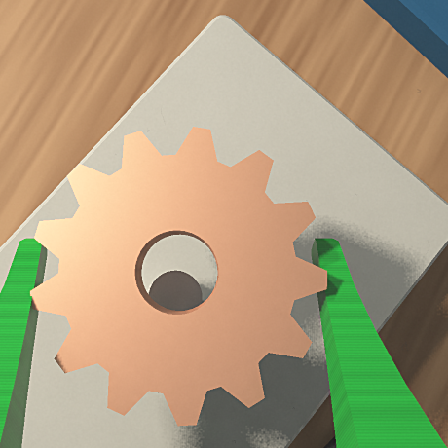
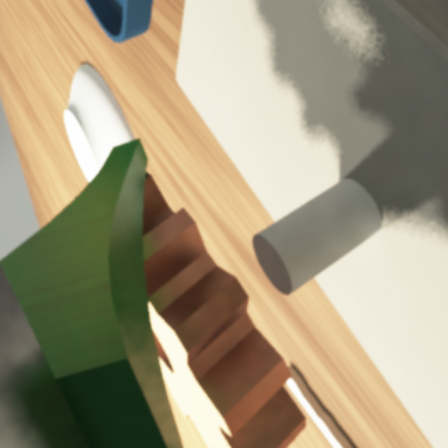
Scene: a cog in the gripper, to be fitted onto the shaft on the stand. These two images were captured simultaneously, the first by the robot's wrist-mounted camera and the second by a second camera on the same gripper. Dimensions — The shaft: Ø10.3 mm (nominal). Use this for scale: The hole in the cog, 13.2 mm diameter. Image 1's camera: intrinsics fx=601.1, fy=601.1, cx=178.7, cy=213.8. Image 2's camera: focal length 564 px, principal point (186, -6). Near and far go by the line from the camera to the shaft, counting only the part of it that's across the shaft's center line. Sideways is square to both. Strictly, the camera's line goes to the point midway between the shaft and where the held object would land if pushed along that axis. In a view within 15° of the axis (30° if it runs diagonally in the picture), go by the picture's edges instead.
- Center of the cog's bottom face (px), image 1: (179, 272)
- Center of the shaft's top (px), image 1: (175, 297)
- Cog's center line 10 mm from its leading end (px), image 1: (176, 272)
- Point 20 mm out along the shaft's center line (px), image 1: (183, 297)
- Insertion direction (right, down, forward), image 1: [-0.07, 0.13, 0.99]
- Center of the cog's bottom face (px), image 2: (199, 290)
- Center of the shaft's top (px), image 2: (271, 264)
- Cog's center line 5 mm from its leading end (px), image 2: (175, 310)
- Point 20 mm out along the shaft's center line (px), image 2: (166, 334)
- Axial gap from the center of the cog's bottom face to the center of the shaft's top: 11.6 mm
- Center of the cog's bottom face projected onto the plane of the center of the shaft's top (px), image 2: (256, 253)
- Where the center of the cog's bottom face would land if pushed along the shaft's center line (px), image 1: (175, 274)

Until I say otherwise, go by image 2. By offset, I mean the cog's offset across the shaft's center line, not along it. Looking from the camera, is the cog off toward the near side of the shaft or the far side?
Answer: Far side

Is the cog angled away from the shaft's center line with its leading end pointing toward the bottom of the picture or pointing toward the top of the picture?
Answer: Up
